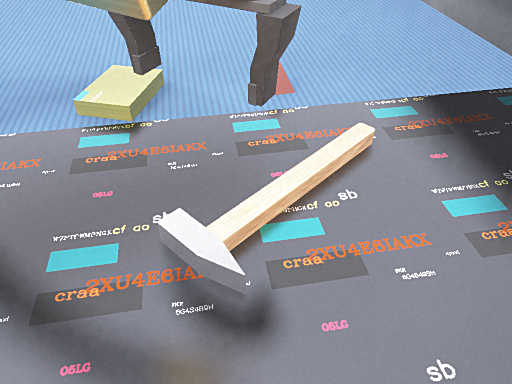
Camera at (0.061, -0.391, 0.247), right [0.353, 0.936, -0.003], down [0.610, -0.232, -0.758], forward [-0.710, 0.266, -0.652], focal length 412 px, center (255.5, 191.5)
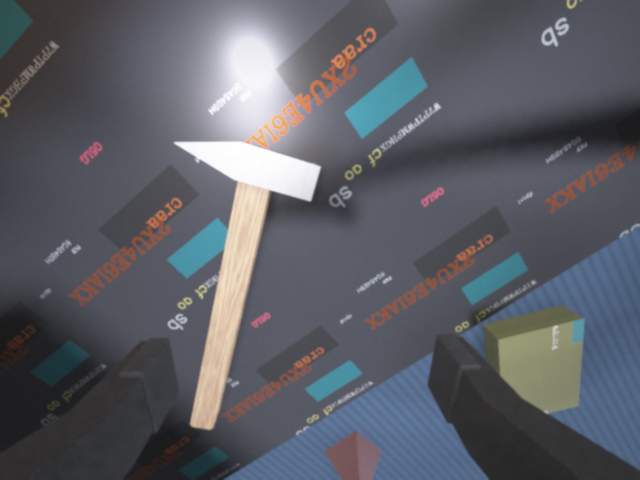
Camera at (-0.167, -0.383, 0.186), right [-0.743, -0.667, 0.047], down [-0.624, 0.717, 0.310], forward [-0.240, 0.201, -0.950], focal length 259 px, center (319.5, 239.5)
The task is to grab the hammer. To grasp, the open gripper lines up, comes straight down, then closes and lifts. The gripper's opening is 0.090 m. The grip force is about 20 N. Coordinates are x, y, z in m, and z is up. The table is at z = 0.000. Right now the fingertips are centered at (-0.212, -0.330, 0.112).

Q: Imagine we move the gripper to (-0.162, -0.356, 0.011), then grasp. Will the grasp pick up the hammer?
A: Yes.

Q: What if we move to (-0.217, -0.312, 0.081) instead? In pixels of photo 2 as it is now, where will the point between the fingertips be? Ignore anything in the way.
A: (288, 340)

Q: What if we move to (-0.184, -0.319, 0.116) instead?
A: (215, 347)
